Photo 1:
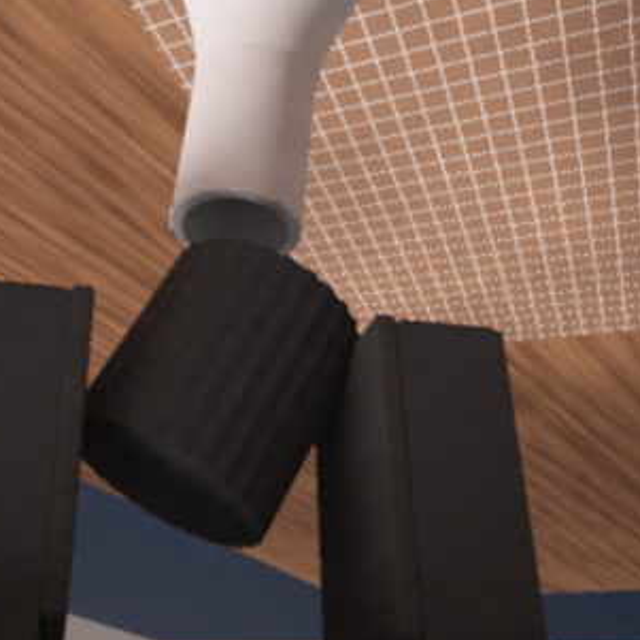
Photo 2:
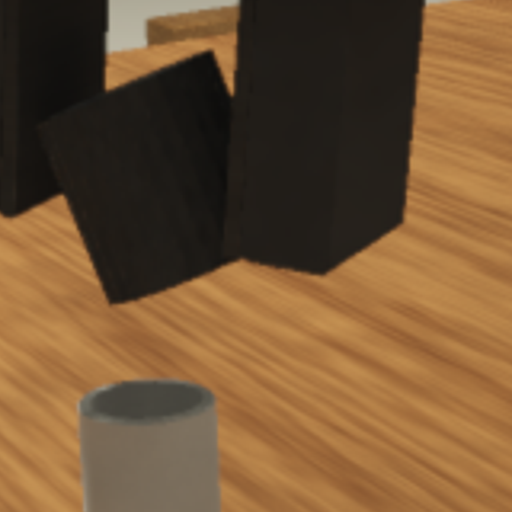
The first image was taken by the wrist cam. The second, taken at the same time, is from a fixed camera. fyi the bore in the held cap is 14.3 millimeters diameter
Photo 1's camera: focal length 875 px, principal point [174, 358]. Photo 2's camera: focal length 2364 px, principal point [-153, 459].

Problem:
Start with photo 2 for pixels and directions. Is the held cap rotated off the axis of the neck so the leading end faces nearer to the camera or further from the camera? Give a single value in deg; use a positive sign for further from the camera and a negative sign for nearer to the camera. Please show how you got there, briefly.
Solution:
If it were straight, the held cap would be seen about 74° from end-on
It's seen about 84° from end-on
Its tail end leans 84 - 74 = 10° further from the camera, so its leading end points nearer to the camera
So: -10
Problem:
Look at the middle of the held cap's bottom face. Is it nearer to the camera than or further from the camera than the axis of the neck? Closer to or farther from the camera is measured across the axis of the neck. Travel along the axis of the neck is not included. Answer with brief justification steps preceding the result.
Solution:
Photo 2: leading end at [196, 267], neck at [146, 399]
Photo 1: leading end at [266, 310], neck at [234, 231]
Let g be the gap along the axis, d the offset away from photo 2's camera, and s the offset to the right in photo 2
s ≈ 5.6 mm
In photo 2 it looks 12.8 mm out along the axis: 0.95 g + 0.32 d = 12.8
In photo 1 it looks 6.7 mm out along the axis: 0.82 g - 0.54 d - 0.21 s = 6.7
Solving: g = 12.2 mm, d = 3.9 mm
So: further
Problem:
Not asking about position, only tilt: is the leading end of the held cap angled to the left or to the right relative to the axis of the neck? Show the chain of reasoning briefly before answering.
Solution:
Leading end at [196, 267]
10 mm back along its center line: [158, 174]
If it were straight, that would be at [192, 168]
The difference has a component of 33.9 px to the left
At about 10.29 px/mm, that's 33.9 / 10.29 = 3.3 mm
Its tail end leans asin(3.3 / 10) = 19° that way, so its leading end points to the right
So: right
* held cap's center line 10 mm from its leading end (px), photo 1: [214, 396]
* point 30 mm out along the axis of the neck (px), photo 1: [196, 510]
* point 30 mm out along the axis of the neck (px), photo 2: [129, 102]
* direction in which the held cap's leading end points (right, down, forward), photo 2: [0.40, 0.91, 0.13]
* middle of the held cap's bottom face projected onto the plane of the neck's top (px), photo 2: [202, 384]
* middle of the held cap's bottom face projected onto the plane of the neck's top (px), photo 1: [278, 202]
